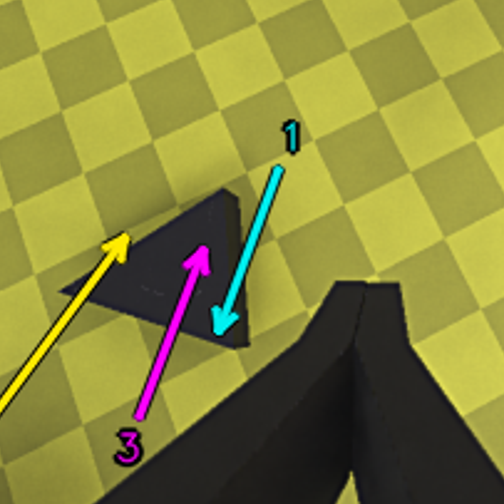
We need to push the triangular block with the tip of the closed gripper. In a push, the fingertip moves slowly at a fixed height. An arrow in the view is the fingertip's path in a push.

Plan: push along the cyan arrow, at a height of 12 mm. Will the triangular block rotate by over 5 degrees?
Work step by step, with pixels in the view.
The push goes from (278, 169) to (218, 331).
In the view, it goes mostly down.
The center of mass is at (182, 276). Projected to the push's height, it's at (178, 275).
The push's line passes right of the center of mass.
Pushing down, right of the center of mass, turns it clockwise.
Answer: Yes.
